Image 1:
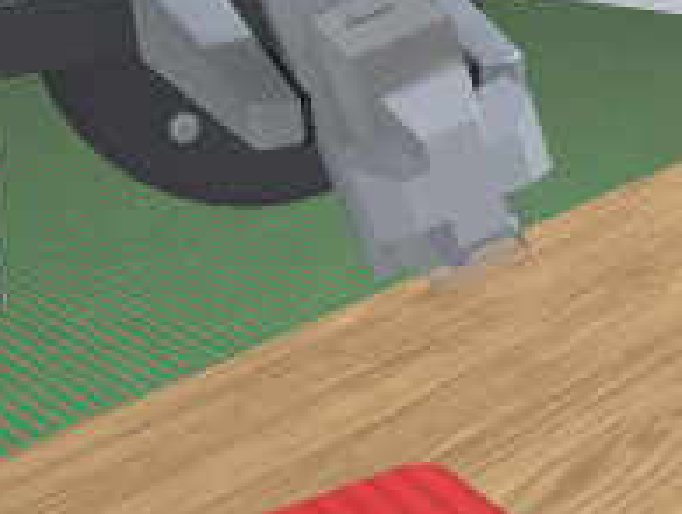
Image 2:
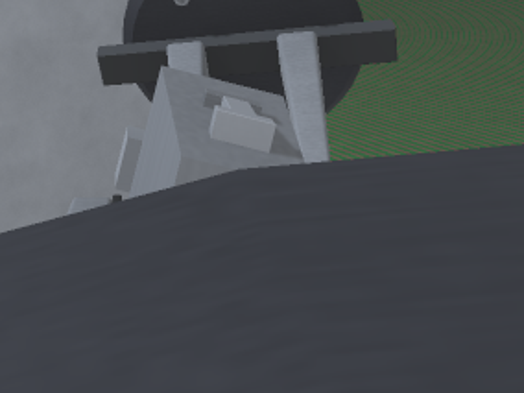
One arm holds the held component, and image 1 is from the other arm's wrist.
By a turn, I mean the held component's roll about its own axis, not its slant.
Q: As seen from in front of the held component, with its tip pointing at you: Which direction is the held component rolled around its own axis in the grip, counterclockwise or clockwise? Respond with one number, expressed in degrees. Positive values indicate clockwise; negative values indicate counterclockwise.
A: -14

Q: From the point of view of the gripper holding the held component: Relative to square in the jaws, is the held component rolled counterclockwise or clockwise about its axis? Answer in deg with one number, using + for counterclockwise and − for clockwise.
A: -14

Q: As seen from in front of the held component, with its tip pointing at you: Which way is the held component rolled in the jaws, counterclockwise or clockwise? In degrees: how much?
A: Counterclockwise, 14 deg

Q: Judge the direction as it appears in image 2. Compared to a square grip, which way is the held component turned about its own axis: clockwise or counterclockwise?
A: Clockwise
